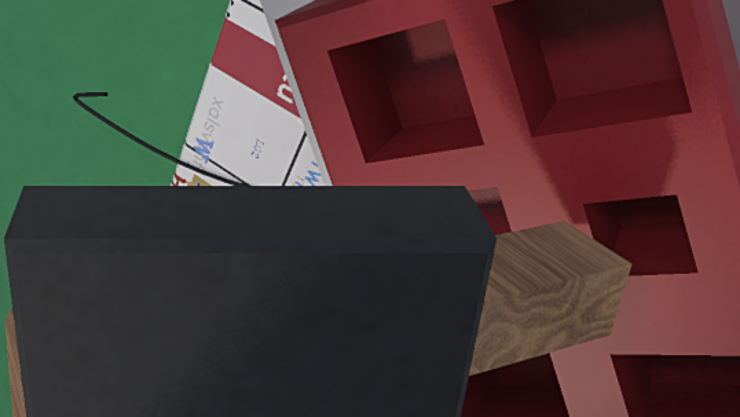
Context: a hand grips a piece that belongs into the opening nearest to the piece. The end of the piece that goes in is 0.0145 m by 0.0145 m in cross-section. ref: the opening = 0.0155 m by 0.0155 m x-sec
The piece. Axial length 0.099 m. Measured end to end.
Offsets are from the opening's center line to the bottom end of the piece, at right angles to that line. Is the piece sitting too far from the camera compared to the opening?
Yes
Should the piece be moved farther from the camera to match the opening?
No
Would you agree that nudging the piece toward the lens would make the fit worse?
No
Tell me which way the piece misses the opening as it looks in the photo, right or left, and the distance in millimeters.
Left, 5.8 millimeters
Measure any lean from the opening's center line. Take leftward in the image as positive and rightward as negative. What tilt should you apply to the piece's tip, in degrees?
34.5°
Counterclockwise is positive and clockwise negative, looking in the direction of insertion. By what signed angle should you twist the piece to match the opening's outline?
+25.4°
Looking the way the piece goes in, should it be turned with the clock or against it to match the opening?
Against it
